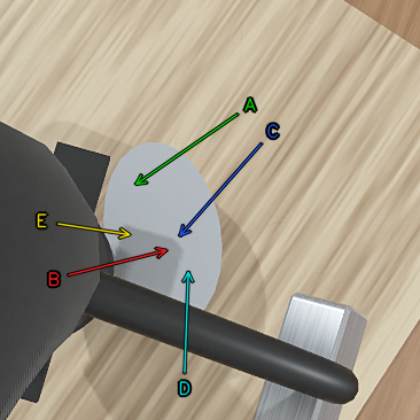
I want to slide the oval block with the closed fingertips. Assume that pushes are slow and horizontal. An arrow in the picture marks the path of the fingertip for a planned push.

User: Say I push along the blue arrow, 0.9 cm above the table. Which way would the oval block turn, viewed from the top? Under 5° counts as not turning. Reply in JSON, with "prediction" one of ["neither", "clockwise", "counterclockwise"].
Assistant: {"prediction": "clockwise"}
